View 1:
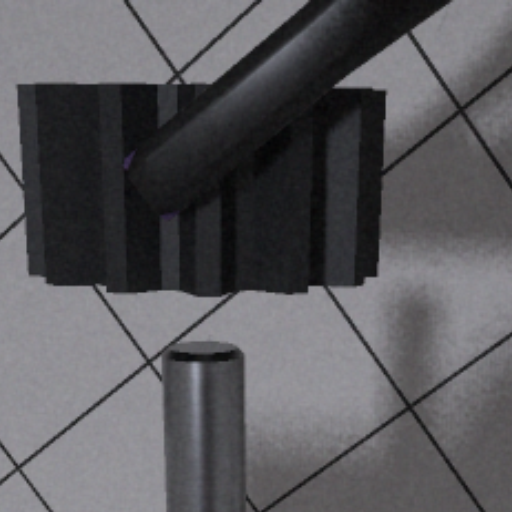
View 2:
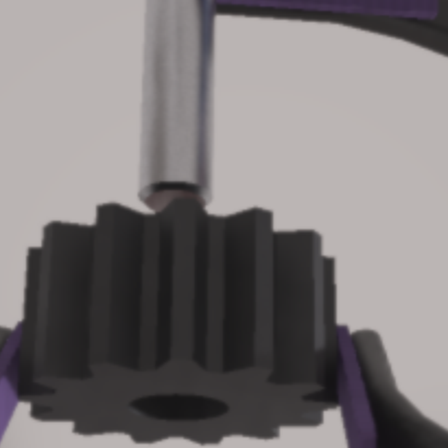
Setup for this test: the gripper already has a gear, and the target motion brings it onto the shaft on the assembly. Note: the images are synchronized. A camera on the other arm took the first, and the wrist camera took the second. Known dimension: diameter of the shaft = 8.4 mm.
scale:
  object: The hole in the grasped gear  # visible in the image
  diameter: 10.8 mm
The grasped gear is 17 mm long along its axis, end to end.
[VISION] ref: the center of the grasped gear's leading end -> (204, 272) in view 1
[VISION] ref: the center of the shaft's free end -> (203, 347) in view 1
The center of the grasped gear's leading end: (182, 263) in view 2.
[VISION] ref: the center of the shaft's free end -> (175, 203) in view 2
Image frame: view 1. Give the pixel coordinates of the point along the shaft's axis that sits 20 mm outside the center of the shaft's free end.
(199, 132)

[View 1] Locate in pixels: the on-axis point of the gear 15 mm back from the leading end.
(202, 105)

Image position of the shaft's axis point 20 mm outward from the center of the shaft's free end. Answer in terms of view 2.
(170, 373)

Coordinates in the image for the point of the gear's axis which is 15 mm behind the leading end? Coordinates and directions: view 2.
(178, 393)

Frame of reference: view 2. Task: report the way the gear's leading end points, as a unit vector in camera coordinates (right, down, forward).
[0.01, -0.95, 0.32]

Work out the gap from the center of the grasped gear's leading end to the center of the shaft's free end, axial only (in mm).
7.3 mm

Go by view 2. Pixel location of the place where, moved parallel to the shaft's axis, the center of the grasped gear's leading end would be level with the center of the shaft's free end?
(183, 202)

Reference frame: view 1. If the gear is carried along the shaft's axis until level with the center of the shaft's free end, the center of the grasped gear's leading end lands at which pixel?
(205, 348)

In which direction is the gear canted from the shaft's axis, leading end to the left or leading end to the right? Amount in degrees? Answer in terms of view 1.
left, 1°

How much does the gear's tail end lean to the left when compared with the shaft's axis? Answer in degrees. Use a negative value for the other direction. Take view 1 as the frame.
-1

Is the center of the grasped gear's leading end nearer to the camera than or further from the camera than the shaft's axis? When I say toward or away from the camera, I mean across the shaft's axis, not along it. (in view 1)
nearer

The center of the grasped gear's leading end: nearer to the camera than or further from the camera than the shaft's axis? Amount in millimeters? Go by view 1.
nearer, 0.9 mm
